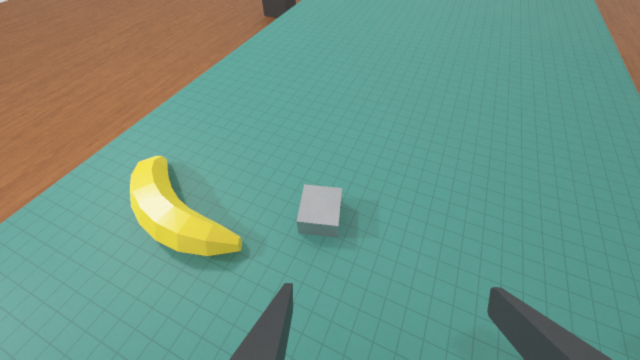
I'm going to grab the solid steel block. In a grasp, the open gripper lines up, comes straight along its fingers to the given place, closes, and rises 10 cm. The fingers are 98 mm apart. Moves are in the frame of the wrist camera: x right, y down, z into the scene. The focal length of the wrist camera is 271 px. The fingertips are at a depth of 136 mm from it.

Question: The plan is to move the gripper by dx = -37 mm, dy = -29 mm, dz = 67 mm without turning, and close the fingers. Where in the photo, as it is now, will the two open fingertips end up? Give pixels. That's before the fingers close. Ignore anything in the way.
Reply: [253, 219] and [383, 221]

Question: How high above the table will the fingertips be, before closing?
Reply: 27 mm

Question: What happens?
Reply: The fingers miss it, and close on air.
